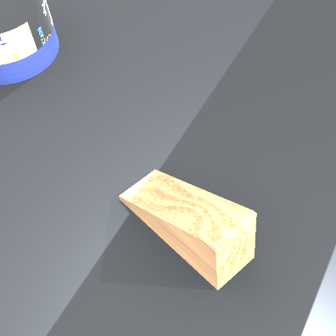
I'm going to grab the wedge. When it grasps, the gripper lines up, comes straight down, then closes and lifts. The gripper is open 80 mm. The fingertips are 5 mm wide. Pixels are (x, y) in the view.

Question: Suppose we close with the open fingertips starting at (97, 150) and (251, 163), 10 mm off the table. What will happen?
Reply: The fingers miss it, and close on air.
